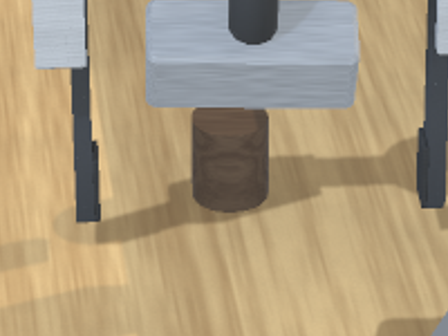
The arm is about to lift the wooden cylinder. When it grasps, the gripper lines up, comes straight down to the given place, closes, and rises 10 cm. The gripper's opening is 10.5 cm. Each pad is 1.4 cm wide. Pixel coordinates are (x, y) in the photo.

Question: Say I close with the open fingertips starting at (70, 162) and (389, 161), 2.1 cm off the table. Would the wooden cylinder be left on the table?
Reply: Yes
